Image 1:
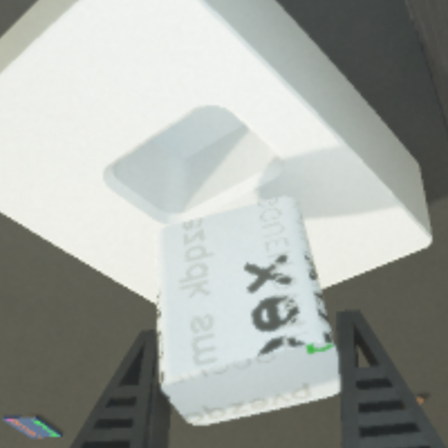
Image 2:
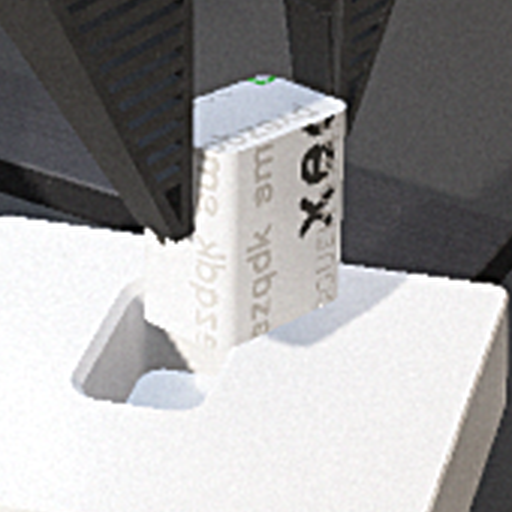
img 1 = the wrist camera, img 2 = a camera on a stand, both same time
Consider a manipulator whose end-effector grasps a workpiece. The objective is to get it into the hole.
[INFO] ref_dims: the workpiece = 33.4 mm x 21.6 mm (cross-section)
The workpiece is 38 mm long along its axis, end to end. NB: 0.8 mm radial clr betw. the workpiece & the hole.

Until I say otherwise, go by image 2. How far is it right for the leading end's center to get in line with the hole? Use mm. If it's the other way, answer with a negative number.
-14.6
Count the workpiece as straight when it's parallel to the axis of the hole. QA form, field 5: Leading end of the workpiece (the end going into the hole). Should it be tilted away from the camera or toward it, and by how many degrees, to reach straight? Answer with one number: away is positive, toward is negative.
10°
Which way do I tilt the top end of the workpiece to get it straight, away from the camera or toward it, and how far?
Toward the camera, 10 degrees
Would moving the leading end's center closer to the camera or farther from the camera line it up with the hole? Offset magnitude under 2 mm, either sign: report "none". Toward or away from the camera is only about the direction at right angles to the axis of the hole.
farther
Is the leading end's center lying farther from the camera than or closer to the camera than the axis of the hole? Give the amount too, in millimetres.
5.4 mm closer
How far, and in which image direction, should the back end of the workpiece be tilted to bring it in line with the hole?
4° to the left
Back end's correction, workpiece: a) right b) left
b
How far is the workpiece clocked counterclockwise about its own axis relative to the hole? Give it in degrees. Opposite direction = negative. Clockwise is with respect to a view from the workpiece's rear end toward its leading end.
-26
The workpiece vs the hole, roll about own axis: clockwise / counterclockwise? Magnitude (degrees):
26° clockwise
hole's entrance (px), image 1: (191, 171)
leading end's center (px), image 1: (234, 243)
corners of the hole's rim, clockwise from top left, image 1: (102, 177), (215, 104), (284, 165), (172, 225)
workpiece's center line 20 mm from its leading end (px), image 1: (244, 313)
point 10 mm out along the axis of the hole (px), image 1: (187, 204)
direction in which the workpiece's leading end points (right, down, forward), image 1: [-0.14, -0.76, 0.64]
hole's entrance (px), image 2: (165, 341)
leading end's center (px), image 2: (242, 304)
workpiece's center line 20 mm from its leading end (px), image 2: (244, 205)
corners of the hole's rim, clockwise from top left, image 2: (137, 278), (253, 295), (195, 408), (73, 389)
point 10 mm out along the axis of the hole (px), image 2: (161, 298)
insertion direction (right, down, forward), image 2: [-0.03, 0.81, 0.59]
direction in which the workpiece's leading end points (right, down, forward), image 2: [-0.08, 0.90, 0.44]
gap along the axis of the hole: 11.3 mm
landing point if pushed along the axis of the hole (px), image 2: (245, 352)
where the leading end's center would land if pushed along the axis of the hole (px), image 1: (236, 205)
